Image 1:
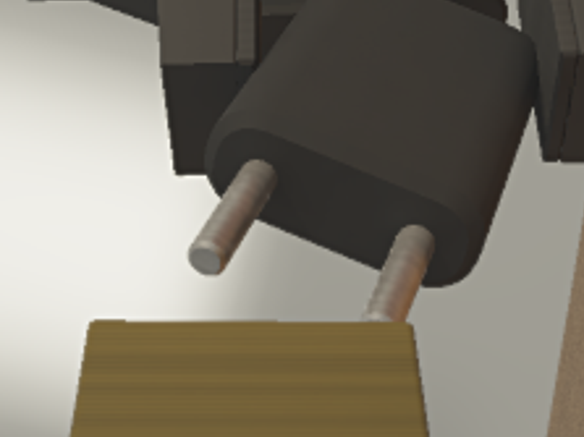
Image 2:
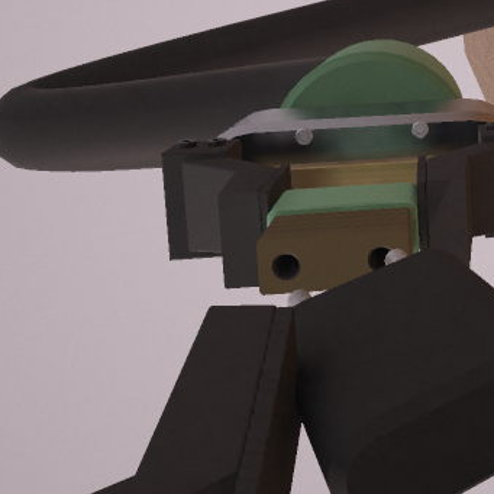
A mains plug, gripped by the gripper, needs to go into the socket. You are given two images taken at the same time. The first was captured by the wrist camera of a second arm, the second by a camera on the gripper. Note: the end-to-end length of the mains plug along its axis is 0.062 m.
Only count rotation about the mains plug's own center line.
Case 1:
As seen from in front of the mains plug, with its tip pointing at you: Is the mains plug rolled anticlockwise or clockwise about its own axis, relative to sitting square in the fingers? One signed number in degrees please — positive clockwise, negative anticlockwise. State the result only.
17
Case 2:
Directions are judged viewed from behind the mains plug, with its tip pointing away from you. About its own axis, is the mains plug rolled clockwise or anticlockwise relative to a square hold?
Anticlockwise
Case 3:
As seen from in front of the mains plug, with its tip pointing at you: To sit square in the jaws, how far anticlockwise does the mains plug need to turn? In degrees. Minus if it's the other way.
17
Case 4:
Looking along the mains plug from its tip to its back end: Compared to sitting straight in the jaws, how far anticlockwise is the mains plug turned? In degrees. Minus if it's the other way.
-17
